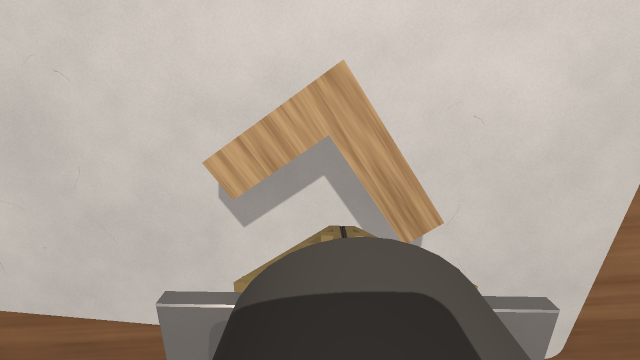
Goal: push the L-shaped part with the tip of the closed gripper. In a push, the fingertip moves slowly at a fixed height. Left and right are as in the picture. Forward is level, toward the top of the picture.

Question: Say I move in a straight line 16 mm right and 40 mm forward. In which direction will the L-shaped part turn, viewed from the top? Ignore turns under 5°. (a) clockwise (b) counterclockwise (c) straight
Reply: b
